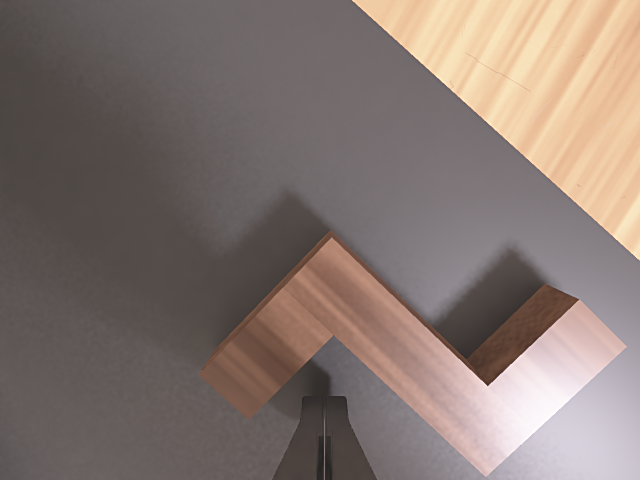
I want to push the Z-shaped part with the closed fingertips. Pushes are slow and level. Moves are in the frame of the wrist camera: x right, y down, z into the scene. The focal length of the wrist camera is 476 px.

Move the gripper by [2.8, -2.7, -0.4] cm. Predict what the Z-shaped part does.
It slides along with almost no turn.
